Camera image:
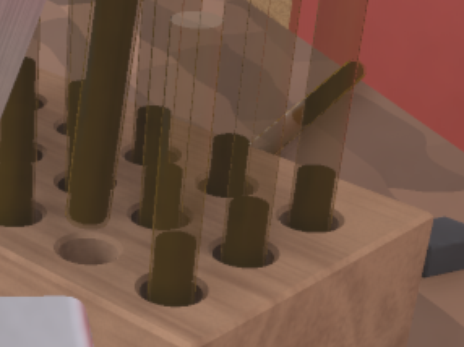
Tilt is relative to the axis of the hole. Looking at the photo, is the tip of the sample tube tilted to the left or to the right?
To the left.
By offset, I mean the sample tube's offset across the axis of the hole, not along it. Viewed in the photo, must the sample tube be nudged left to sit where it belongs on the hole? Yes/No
No
